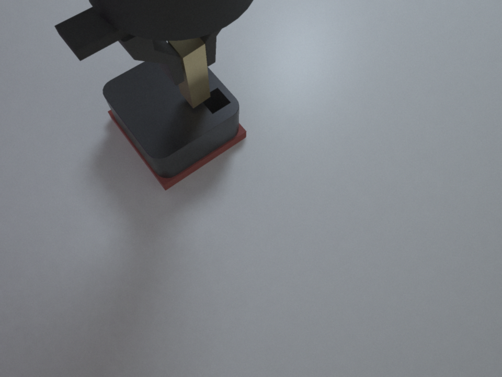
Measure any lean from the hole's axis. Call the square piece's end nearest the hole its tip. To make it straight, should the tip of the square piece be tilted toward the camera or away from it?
The tip should be tilted 8° toward the camera.

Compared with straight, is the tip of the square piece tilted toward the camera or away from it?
The tip is tilted 8° away from the camera.

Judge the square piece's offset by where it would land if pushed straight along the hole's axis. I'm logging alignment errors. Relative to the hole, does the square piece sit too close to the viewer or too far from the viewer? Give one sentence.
It sits too far from the viewer.

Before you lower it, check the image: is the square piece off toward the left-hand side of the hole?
Yes

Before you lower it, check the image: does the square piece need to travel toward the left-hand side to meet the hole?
No
